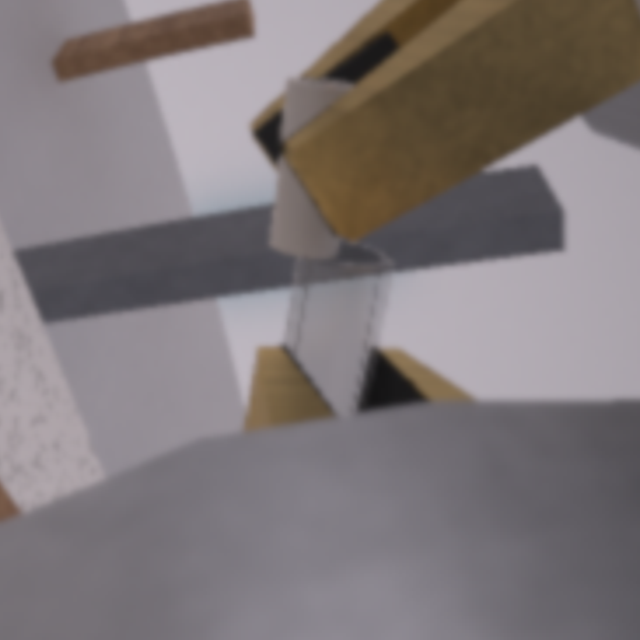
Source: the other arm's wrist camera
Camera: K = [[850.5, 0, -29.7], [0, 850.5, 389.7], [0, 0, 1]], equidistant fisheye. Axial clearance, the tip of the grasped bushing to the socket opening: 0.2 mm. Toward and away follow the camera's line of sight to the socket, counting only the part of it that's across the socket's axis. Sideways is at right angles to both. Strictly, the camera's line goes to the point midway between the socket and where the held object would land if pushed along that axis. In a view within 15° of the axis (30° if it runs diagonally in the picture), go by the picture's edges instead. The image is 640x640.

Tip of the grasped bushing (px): [303, 247]
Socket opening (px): [346, 252]
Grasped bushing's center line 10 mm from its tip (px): [316, 139]
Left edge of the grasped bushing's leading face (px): [270, 242]
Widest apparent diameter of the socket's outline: 72 px
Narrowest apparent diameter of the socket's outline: 19 px
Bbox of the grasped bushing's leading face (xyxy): [270, 237, 337, 258]
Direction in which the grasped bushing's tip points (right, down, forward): [0.00, 0.89, 0.45]
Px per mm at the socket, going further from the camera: 2.9
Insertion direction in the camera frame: [0.00, 0.89, 0.45]
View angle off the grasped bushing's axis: 75 degrees
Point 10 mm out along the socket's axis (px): [361, 145]
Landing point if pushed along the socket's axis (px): [303, 249]

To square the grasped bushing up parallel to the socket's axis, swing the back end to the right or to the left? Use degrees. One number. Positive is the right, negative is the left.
0

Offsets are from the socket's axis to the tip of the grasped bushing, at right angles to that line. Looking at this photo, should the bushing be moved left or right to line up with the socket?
It should be moved right.

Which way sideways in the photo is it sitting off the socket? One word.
left
